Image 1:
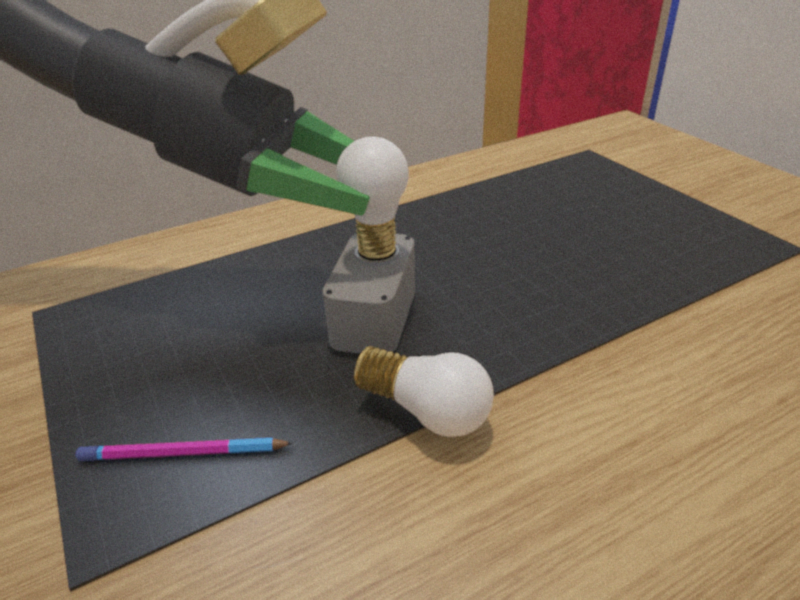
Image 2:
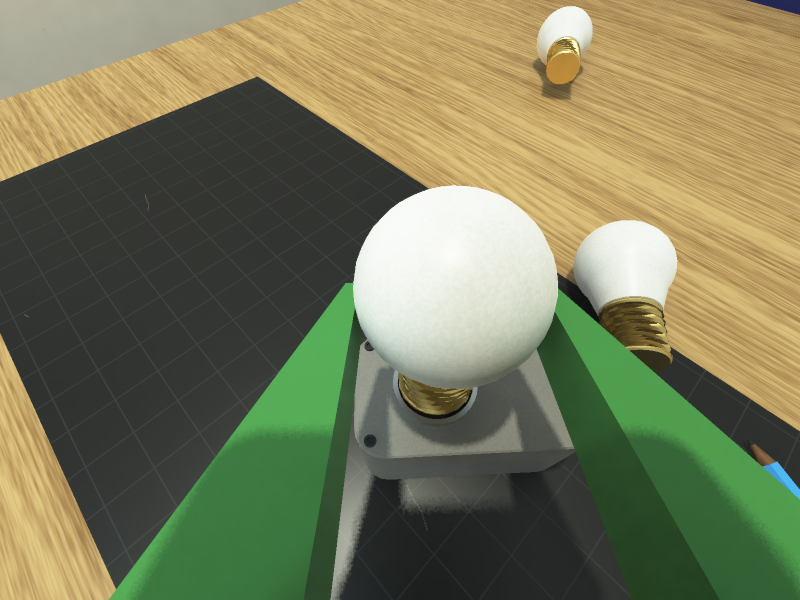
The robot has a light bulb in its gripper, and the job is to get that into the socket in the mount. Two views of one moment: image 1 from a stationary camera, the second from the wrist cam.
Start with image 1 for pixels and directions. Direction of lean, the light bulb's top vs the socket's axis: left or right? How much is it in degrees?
0 degrees
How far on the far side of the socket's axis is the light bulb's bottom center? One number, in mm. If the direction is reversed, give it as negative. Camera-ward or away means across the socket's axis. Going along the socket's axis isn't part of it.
0
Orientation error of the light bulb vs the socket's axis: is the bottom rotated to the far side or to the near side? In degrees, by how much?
0 degrees
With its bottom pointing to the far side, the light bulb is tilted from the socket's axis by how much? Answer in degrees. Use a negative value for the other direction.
0
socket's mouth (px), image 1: (377, 250)
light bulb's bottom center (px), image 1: (377, 248)
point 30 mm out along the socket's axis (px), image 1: (374, 210)
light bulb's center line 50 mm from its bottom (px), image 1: (373, 180)
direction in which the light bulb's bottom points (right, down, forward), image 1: [0.02, 0.81, 0.58]
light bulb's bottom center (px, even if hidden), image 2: (435, 380)
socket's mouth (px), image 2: (435, 381)
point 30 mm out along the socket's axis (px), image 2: (443, 341)
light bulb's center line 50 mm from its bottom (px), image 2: (449, 299)
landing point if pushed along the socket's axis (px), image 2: (434, 381)
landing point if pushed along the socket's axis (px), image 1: (377, 250)
